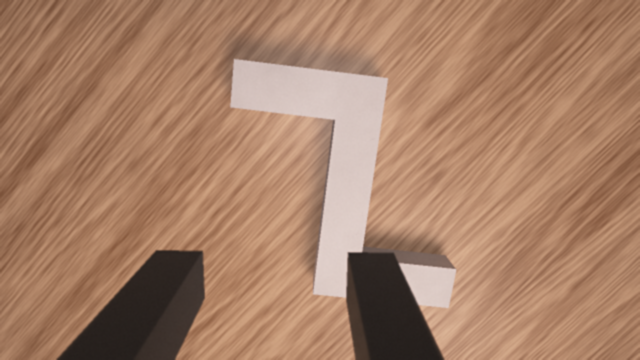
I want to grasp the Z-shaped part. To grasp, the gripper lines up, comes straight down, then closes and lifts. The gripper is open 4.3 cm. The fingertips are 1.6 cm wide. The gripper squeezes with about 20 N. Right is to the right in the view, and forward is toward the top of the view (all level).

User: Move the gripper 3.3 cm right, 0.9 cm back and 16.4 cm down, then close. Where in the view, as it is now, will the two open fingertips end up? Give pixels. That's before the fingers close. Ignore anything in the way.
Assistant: (313, 181) and (377, 182)

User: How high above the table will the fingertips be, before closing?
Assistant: 0.8 cm

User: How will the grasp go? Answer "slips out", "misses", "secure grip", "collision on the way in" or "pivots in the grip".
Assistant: secure grip
